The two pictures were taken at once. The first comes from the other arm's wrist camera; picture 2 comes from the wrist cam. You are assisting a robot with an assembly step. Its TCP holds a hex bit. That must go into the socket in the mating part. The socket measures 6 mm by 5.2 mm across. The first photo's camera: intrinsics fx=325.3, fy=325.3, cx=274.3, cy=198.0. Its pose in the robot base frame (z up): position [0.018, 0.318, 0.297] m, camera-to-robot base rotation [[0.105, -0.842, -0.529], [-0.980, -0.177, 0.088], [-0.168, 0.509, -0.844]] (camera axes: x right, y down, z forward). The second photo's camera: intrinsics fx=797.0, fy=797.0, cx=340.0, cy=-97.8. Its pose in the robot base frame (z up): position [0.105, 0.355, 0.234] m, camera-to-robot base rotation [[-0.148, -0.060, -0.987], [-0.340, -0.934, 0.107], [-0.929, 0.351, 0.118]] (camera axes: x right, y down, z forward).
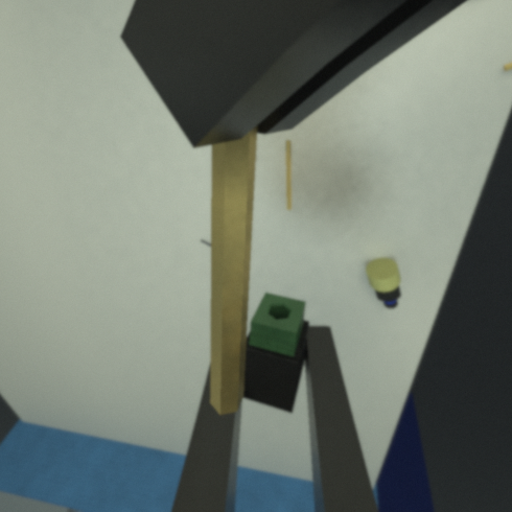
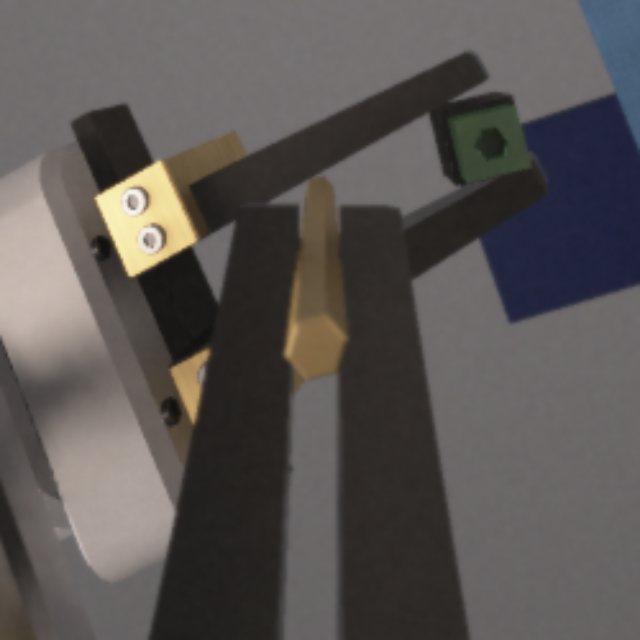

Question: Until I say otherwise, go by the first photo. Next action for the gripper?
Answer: Move the hex bit 9.0 mm to the right and 31.9 mm further from the camera. Then guide it straight in.
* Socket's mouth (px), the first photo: [279, 310]
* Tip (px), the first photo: [227, 401]
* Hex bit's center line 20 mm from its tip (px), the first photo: [230, 293]
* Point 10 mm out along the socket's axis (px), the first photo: [282, 277]
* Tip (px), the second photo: [319, 189]
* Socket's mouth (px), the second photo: [492, 144]
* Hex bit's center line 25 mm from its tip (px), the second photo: [319, 217]
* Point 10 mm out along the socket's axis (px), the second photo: [504, 149]
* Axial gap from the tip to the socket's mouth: 8.0 mm
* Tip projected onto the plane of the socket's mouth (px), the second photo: [320, 182]
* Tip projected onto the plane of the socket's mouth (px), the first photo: [225, 436]

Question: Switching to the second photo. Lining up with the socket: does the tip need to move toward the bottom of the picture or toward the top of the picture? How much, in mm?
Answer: 6.9 mm up

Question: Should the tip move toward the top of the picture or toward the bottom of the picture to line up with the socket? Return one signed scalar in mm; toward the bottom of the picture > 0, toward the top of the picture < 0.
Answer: -6.9
